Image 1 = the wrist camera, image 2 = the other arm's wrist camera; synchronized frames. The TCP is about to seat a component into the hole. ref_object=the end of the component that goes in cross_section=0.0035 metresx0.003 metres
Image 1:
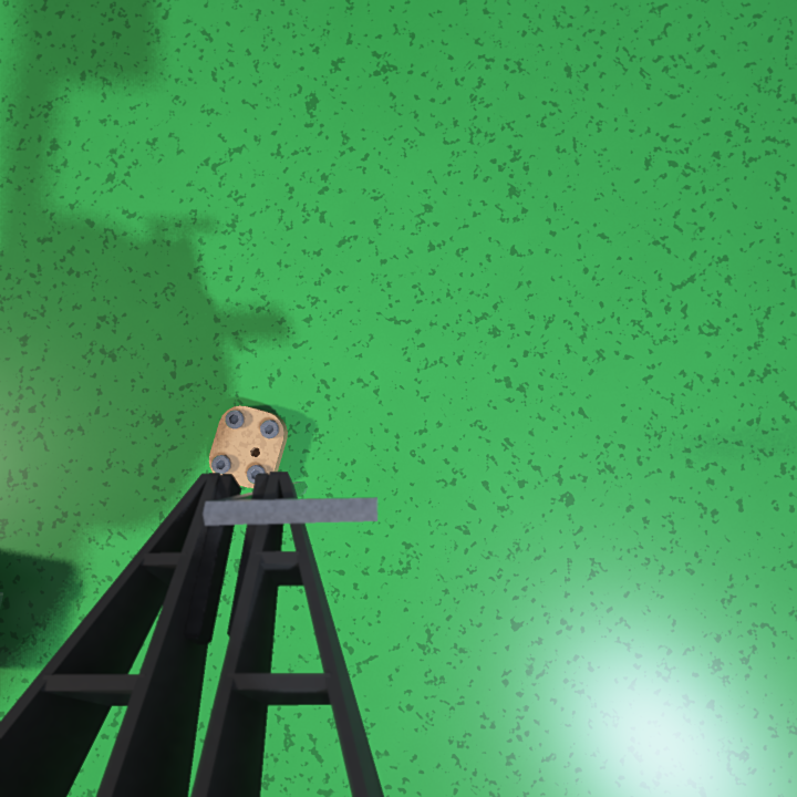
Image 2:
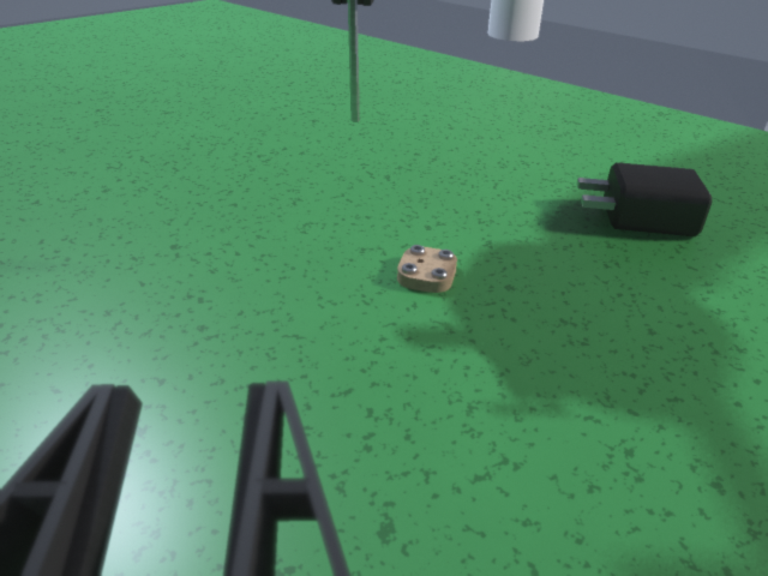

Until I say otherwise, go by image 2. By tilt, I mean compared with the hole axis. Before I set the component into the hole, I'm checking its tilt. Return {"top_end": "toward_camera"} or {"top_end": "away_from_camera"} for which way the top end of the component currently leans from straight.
{"top_end": "toward_camera"}
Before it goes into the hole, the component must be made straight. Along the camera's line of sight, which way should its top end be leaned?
Away from the camera
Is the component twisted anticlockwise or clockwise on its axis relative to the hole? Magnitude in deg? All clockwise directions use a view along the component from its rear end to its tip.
Anticlockwise, 16.8°
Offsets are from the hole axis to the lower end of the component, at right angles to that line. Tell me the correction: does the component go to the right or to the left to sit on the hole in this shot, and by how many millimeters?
To the right, 29.9 millimeters
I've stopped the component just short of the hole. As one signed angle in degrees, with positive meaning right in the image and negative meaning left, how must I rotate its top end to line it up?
1.7°
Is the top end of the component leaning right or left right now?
Left
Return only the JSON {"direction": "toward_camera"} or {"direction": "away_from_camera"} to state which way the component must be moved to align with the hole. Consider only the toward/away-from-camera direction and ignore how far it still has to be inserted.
{"direction": "toward_camera"}
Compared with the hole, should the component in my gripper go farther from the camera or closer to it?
It should go closer to the camera.
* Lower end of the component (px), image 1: (301, 487)
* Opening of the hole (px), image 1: (255, 452)
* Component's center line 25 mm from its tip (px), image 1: (278, 494)
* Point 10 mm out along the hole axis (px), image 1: (246, 453)
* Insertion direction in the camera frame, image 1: [0.02, 0.07, 1.00]
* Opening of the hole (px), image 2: (420, 260)
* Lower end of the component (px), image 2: (355, 121)
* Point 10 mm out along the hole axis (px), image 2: (421, 241)
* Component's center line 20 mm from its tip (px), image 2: (354, 70)
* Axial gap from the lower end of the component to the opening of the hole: 60.7 mm
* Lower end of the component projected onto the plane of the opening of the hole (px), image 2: (353, 252)
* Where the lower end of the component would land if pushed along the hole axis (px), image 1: (337, 469)
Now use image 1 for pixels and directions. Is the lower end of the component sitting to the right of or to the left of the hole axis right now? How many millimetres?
Right, 29.6 mm
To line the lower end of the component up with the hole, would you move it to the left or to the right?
Left
